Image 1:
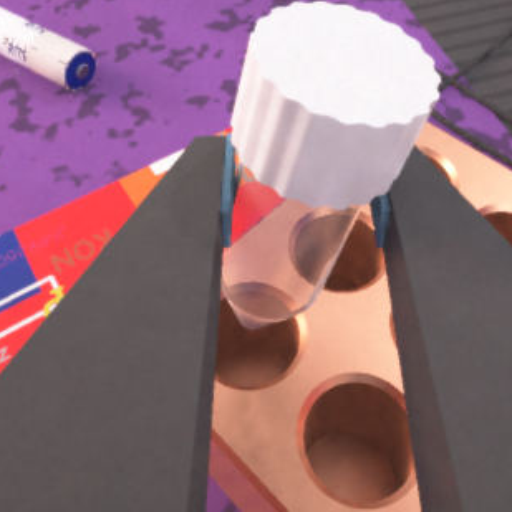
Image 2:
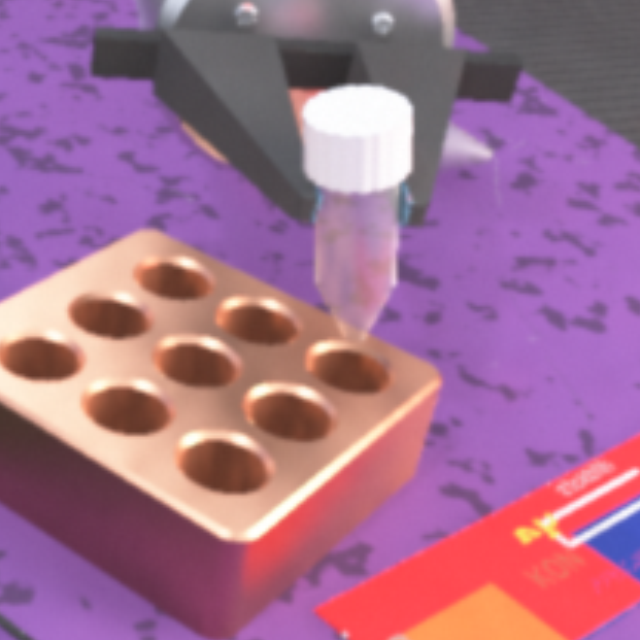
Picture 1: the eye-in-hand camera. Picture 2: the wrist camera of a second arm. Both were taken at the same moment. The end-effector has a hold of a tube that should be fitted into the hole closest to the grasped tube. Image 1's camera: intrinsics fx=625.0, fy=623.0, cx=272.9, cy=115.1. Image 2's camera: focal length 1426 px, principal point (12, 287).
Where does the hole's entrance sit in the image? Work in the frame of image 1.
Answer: (250, 332)
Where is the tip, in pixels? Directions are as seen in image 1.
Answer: (251, 317)
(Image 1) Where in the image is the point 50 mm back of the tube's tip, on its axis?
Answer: (327, 110)
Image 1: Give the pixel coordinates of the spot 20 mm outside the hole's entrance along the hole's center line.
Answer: (246, 274)
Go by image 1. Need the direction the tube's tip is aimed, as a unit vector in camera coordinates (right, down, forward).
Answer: [-0.21, 0.72, 0.67]
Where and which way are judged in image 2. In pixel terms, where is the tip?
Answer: (354, 335)
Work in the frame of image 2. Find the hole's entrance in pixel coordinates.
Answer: (350, 367)
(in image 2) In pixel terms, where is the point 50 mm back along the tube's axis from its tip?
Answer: (356, 145)
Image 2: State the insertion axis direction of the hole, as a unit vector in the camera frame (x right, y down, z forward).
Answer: [-0.08, 0.84, 0.53]
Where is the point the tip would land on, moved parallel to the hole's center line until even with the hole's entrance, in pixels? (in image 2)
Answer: (347, 364)
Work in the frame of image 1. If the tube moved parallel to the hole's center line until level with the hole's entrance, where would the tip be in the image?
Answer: (252, 338)
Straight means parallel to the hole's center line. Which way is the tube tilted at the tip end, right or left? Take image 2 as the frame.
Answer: Right
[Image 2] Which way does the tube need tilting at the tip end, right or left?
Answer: Left
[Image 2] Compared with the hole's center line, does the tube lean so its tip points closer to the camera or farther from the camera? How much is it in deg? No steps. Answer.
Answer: Farther, 6 deg
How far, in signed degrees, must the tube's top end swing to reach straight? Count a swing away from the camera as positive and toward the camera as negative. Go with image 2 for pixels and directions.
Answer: +6°
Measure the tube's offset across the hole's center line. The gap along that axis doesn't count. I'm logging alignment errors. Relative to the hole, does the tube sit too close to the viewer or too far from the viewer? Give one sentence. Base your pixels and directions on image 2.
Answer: It sits too far from the viewer.
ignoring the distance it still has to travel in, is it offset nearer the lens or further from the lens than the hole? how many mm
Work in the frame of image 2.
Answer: further from the lens, 0.9 mm
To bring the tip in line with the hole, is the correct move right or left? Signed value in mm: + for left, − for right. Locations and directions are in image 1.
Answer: 0.4
